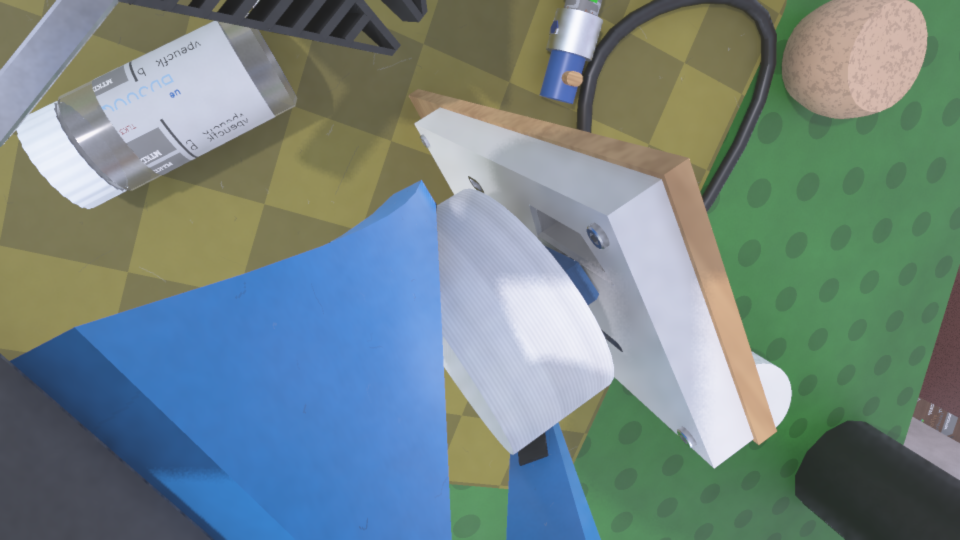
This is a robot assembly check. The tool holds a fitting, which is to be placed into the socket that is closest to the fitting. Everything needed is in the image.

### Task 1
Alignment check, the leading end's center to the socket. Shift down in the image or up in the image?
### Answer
up
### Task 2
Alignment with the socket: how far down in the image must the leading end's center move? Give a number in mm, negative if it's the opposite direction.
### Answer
-3.9
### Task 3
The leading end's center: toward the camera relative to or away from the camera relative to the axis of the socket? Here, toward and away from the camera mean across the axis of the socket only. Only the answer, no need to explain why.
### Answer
away
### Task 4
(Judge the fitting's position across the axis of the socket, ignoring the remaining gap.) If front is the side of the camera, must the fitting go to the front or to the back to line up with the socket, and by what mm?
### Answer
To the front, 5.2 mm.
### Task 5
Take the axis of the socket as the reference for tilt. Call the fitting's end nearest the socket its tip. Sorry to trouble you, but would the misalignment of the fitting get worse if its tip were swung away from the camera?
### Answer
Yes
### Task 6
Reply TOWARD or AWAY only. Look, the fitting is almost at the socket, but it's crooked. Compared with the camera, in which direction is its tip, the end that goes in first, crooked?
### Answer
AWAY
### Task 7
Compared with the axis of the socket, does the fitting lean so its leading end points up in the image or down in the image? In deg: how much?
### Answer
down, 0.5°
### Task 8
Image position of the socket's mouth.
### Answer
[562, 238]
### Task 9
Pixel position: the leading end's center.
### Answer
[559, 262]
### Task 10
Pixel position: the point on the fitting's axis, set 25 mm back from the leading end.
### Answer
[460, 328]
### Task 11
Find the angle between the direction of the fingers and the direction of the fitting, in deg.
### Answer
65.1°
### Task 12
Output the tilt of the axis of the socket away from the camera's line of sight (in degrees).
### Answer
75.2°
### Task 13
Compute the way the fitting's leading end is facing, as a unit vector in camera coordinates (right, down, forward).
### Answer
[0.82, -0.54, 0.18]
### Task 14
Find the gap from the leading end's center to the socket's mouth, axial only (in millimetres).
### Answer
2.1 mm
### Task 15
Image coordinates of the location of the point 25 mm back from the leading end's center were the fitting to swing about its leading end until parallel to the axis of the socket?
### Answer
[460, 329]
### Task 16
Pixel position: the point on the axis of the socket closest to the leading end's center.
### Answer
[553, 244]
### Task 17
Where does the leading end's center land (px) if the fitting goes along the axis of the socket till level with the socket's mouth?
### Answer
[567, 257]
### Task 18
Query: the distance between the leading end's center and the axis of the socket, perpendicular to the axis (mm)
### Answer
6.5 mm
